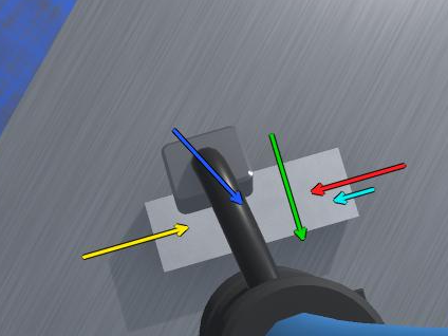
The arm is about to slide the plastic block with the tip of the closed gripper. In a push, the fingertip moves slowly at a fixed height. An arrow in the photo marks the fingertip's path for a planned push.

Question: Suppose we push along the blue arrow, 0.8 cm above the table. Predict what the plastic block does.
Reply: It slides along with almost no turn.
